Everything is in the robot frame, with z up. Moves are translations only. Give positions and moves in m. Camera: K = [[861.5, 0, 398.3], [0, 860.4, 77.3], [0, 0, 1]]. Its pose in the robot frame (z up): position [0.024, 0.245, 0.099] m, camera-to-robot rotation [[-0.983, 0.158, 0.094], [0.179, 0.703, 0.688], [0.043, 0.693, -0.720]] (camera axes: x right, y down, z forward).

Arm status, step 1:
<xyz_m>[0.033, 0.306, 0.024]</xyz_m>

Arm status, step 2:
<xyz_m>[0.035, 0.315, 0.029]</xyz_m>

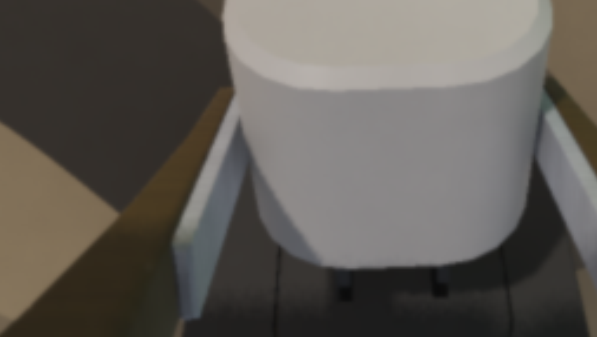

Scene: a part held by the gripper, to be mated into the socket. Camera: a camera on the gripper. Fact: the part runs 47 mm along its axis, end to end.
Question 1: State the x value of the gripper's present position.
0.035
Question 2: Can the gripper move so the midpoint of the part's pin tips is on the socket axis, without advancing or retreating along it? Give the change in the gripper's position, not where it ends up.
[0.000, 0.000, 0.000]
